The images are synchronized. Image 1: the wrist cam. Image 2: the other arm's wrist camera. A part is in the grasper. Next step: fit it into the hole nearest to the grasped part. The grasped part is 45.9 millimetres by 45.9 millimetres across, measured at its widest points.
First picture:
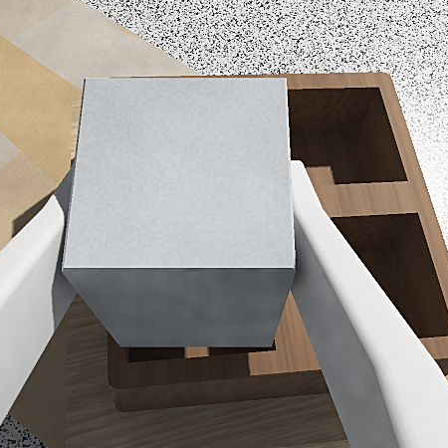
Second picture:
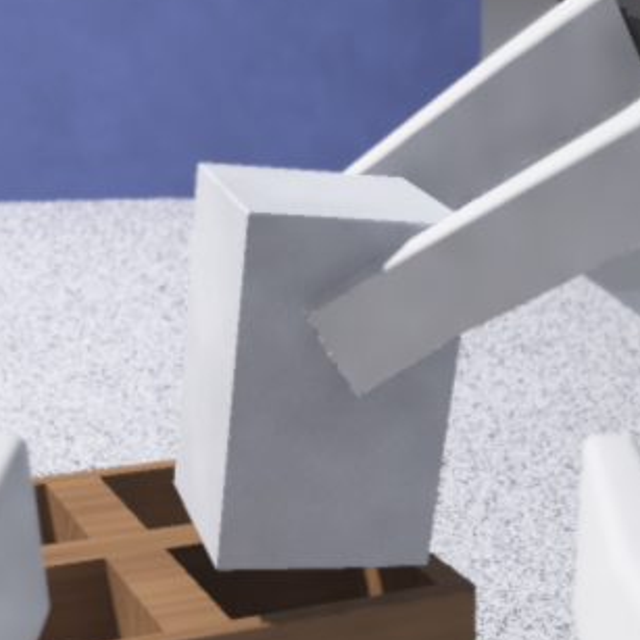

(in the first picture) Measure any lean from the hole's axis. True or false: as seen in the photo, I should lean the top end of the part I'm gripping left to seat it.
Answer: False
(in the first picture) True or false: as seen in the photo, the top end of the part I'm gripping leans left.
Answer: True
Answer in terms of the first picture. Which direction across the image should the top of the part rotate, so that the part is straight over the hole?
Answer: Right
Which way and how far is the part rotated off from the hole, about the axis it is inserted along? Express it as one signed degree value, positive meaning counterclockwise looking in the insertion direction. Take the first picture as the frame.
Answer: -6°
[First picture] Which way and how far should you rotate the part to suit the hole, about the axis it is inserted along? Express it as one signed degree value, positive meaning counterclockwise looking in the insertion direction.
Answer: +6°
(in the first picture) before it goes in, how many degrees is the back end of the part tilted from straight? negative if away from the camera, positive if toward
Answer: +7°
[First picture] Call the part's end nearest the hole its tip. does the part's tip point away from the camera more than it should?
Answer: yes
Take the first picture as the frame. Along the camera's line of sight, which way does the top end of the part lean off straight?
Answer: Toward the camera
